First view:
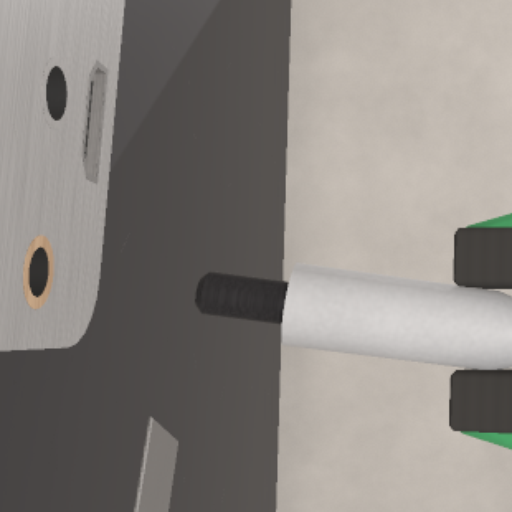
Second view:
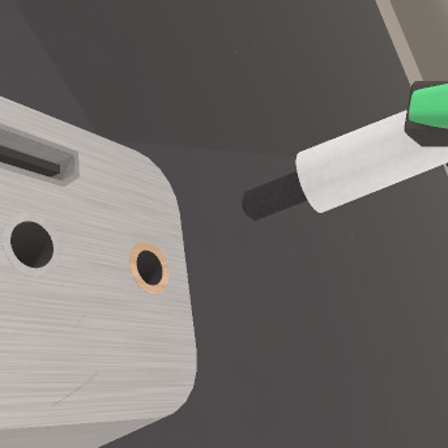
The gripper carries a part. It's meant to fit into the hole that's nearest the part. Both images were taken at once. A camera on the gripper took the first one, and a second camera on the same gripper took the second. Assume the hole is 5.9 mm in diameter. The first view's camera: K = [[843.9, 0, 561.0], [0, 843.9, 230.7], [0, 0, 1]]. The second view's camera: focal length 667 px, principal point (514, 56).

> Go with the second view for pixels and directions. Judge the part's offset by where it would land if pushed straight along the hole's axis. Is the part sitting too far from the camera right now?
Yes

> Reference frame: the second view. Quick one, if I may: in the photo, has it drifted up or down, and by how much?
Up, 2 mm

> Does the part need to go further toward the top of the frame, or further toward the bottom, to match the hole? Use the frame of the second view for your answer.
Further toward the bottom

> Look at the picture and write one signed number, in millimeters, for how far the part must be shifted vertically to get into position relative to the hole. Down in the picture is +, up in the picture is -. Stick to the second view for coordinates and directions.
+2 mm

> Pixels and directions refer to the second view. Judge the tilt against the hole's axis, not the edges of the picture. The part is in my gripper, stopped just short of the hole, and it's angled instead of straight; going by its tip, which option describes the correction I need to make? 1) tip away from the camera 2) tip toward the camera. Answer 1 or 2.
1

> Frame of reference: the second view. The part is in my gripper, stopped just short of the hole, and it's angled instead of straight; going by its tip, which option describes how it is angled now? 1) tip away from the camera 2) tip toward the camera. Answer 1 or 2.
2

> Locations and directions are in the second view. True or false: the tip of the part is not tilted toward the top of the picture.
False
